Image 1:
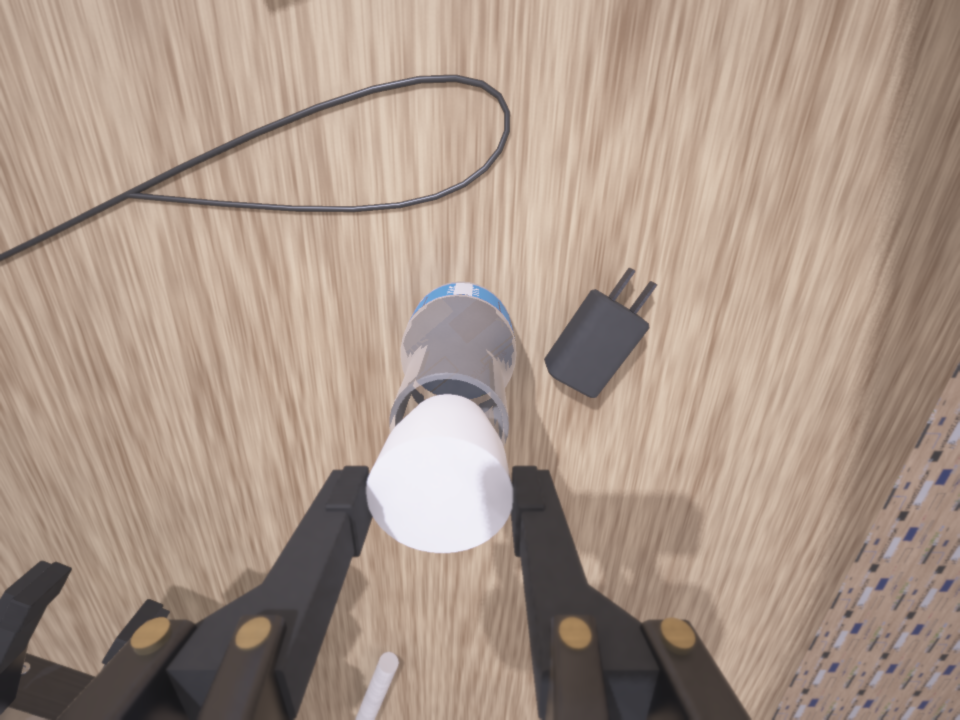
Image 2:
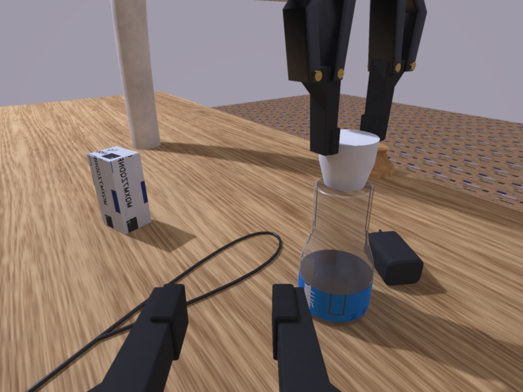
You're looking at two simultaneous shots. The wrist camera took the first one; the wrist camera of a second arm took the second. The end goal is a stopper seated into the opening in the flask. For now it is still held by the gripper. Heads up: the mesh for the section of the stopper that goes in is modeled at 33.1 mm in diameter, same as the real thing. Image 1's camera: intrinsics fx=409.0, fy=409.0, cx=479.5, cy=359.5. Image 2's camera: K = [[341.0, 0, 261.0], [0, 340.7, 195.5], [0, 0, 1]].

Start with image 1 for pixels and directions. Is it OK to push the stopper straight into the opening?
Yes. It's lined up and straight, so slide it straight in.
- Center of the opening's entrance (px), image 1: (449, 427)
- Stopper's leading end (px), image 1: (448, 430)
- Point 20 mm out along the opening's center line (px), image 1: (443, 468)
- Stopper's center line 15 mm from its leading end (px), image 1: (444, 460)
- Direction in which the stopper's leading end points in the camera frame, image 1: [0.00, -0.39, 0.92]
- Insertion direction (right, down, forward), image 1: [0.00, -0.39, 0.92]
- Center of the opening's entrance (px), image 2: (343, 185)
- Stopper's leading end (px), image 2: (344, 182)
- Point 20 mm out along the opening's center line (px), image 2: (346, 154)
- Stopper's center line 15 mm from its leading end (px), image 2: (346, 160)
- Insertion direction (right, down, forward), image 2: [0.01, 0.90, 0.43]
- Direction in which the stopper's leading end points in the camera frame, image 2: [0.01, 0.90, 0.43]
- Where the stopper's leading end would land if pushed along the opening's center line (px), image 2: (343, 185)
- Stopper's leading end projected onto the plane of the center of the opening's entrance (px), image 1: (449, 428)
